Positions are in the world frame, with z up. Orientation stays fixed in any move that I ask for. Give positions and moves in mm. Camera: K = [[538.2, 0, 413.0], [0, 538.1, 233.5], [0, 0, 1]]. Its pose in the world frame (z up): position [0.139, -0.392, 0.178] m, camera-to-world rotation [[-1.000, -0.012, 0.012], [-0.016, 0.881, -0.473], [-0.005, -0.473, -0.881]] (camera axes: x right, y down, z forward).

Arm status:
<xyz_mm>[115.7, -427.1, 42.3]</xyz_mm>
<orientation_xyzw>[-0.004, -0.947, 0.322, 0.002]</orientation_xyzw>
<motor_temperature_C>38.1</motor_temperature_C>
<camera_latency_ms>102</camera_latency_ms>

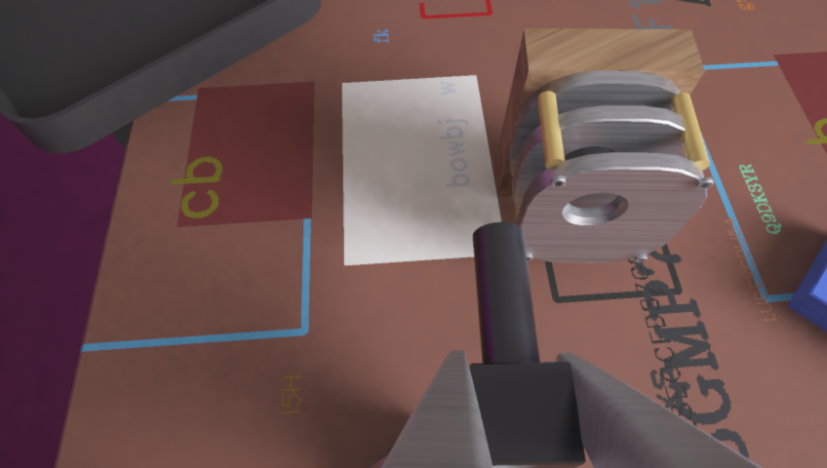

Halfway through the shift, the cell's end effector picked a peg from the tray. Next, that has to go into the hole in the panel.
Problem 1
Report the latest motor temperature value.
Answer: 38.1 C
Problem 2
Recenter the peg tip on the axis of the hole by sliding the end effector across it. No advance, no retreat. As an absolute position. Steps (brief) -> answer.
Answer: Now at [115.7, -427.1, 42.3]
Move by [-27.9, 0.0, 0.5]
x: 115.7 - 27.9 = 87.8
y: -427.1 + 0.0 = -427.1
z: 42.3 + 0.5 = 42.8
So: [87.8, -427.1, 42.8]
